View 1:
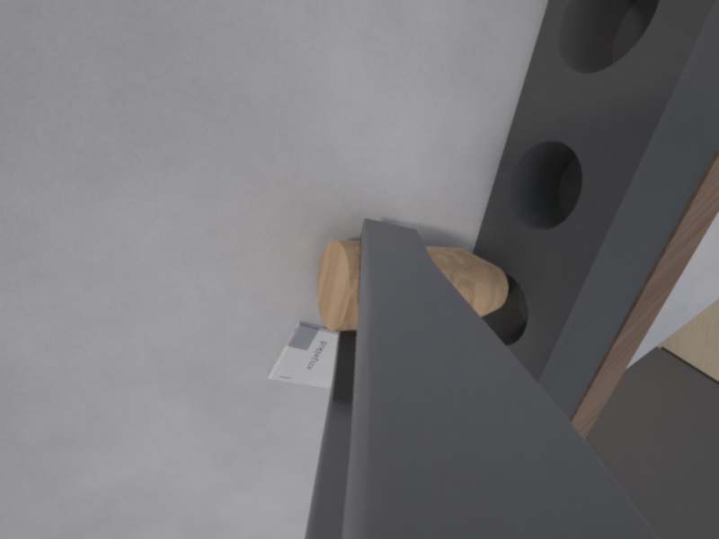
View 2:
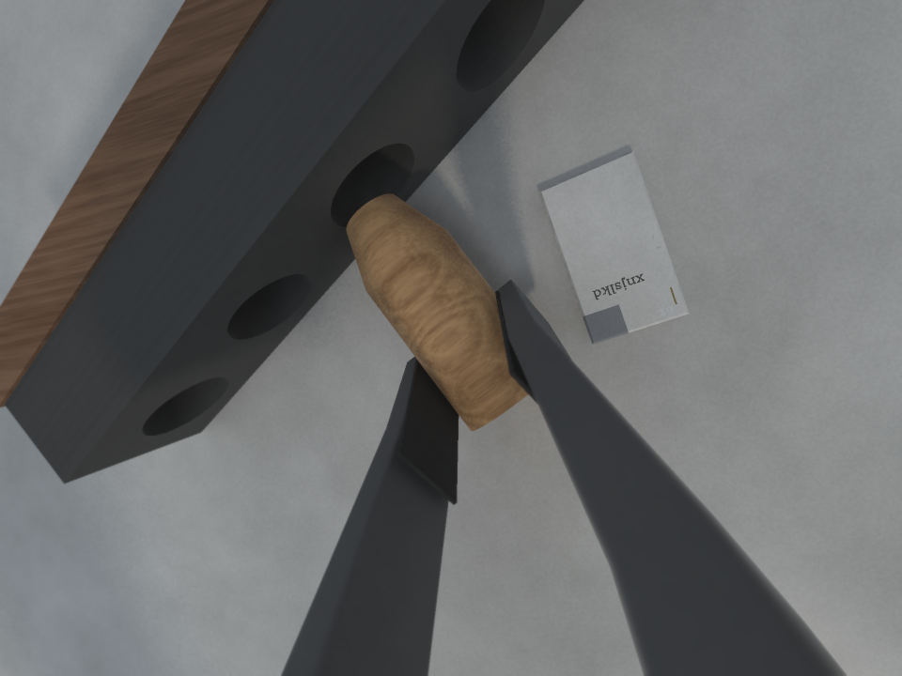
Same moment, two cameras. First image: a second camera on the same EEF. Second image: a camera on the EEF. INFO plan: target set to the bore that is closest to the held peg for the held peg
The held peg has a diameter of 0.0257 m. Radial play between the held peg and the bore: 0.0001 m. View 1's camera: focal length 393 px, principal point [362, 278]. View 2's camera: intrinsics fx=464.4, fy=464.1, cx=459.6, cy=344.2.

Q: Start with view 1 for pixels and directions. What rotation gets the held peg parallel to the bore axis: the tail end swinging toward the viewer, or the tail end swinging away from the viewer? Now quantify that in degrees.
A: 2° away
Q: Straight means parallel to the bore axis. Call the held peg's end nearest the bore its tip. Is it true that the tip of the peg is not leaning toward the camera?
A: Yes
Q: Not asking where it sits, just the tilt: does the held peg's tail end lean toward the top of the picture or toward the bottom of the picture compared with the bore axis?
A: Up
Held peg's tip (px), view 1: [490, 287]
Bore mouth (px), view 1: [498, 308]
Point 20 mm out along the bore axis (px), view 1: [451, 314]
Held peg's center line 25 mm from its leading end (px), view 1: [431, 286]
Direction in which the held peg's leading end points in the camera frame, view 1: [0.90, 0.02, 0.43]
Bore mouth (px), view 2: [374, 187]
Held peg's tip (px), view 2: [371, 215]
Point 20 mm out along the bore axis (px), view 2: [427, 246]
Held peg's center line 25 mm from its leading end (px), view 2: [430, 292]
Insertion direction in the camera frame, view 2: [-0.66, -0.74, 0.10]
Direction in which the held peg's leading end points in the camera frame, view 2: [-0.60, -0.80, 0.05]
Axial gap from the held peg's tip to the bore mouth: 2.3 mm
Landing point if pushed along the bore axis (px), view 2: [366, 208]
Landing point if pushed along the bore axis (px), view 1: [496, 287]
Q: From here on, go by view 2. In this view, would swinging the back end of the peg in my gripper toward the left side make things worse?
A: Yes
